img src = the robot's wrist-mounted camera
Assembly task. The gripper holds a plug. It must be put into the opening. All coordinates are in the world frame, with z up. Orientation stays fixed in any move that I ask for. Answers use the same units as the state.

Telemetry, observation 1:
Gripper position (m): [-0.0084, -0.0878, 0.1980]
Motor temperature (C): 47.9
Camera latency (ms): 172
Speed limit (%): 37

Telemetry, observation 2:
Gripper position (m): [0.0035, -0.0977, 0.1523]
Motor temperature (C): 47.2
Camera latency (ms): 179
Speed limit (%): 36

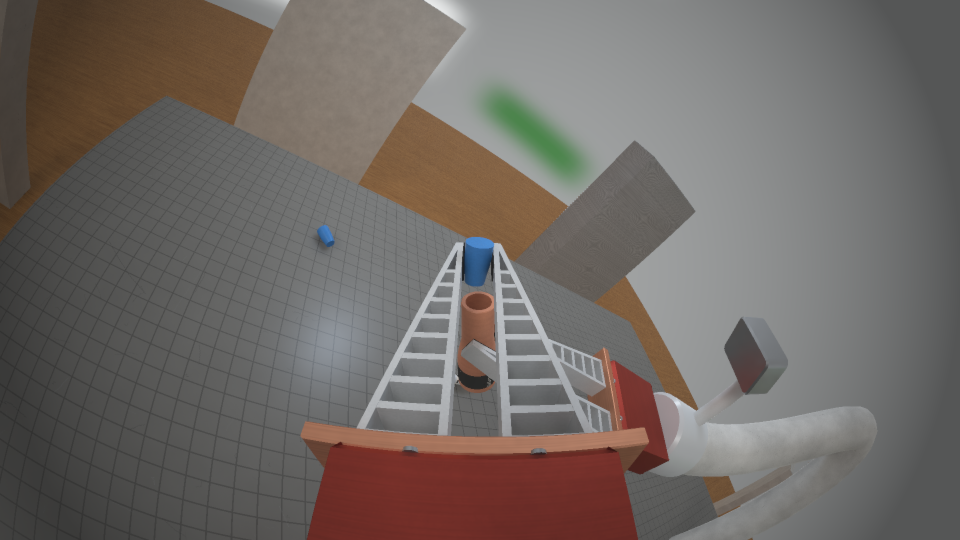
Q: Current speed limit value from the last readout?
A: 36%
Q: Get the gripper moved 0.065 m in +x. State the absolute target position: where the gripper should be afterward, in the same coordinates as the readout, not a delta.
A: [0.0685, -0.0977, 0.1523]
